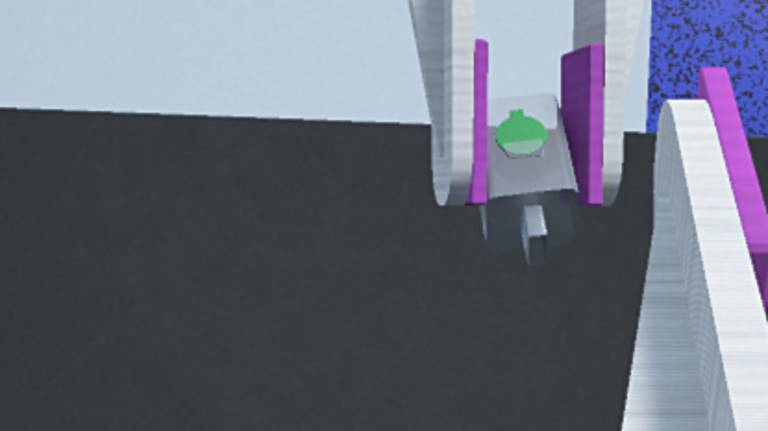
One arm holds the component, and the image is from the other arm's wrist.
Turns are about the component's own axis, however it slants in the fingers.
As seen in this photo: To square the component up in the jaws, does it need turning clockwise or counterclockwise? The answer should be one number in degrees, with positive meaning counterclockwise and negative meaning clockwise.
-11

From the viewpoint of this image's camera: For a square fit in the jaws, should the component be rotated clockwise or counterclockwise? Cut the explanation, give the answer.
Clockwise

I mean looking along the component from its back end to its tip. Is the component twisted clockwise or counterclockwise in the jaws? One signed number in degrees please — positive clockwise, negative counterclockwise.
11
